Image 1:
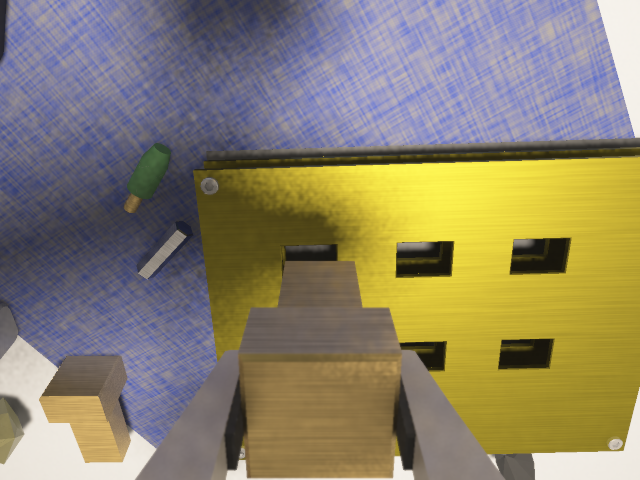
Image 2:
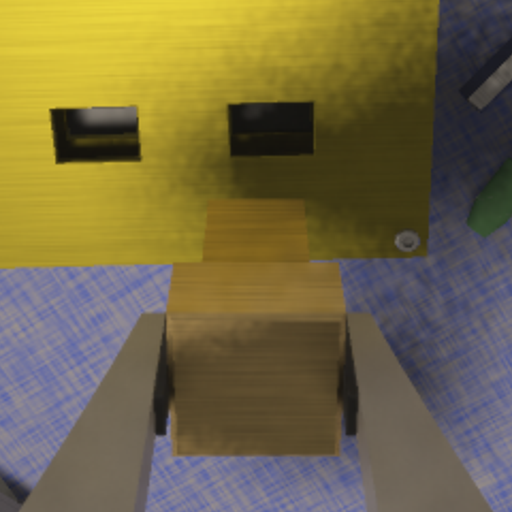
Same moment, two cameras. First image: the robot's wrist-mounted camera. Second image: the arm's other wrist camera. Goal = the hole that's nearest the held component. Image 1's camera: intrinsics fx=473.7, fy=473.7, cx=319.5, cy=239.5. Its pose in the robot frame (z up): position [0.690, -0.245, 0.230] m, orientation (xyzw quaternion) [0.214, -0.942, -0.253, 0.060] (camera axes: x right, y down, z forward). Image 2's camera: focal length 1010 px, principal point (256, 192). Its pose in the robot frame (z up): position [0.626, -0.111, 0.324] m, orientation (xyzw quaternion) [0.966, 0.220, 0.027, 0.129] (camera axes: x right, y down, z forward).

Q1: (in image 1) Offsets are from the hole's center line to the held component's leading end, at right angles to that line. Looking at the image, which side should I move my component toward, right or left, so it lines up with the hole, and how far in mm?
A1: Left, 3.7 mm

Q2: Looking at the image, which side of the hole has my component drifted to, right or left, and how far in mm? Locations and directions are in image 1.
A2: Right, 3.7 mm

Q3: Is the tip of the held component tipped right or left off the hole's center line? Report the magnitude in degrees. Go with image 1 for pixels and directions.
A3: 0°

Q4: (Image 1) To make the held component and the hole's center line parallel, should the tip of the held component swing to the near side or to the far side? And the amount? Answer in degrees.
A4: 0°

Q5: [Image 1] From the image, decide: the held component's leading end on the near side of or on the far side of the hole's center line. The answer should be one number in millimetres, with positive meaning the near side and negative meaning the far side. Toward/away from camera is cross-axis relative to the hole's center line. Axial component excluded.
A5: 9.2

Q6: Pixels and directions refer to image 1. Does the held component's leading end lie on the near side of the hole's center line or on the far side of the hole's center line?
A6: near side
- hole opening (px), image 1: (309, 263)
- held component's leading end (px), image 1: (319, 282)
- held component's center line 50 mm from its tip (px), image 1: (319, 389)
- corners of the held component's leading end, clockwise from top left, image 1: (285, 261), (354, 261), (353, 302), (286, 302)
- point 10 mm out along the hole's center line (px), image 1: (309, 274)
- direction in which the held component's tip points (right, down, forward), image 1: [0.00, -0.35, 0.94]
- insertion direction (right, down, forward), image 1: [0.00, -0.35, 0.94]
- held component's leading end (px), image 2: (256, 228)
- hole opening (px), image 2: (271, 130)
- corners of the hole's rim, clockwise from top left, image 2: (228, 104), (313, 102), (314, 155), (230, 157)
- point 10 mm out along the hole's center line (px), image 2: (272, 145)
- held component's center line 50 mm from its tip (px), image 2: (256, 357)
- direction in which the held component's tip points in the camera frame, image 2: [0.00, -0.42, 0.91]
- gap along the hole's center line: 35.6 mm
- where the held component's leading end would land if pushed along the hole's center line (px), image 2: (256, 164)
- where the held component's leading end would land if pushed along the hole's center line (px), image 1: (319, 240)
